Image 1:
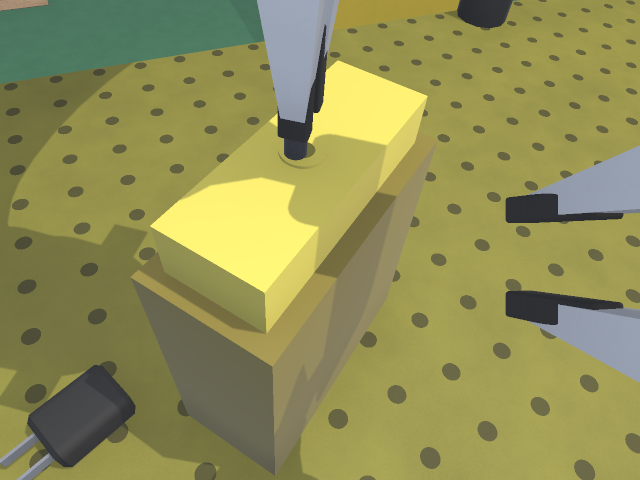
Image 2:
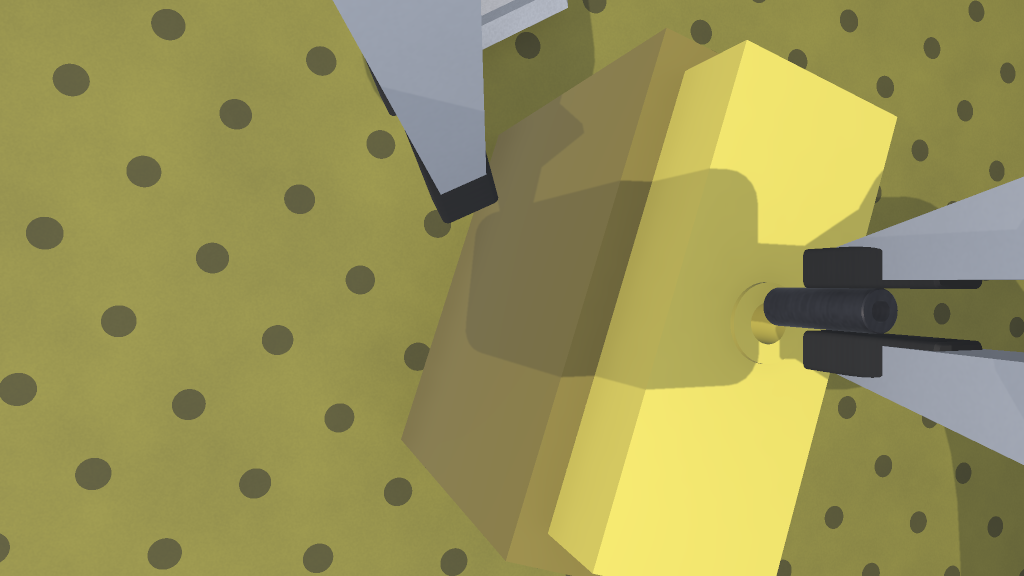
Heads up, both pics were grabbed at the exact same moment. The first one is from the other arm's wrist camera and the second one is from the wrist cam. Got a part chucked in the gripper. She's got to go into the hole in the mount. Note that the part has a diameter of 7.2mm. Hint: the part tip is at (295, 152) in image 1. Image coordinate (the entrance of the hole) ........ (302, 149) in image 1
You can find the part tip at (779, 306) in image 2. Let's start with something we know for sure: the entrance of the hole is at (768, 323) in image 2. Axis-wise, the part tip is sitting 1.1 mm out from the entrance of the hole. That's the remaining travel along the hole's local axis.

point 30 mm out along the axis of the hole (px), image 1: (307, 63)
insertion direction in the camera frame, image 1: [-0.07, 0.62, 0.78]
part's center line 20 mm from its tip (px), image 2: (859, 310)
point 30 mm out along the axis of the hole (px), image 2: (896, 333)
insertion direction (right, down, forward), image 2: [-0.32, 0.00, 0.95]
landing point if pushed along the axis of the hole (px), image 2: (775, 306)
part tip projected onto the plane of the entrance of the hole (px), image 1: (295, 154)
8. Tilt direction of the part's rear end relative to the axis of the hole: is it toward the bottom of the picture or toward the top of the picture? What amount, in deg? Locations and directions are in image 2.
0 deg
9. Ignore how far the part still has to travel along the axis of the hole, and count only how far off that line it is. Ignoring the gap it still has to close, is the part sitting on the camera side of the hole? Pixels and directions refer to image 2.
No
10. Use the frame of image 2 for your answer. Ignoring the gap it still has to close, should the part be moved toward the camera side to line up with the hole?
Yes
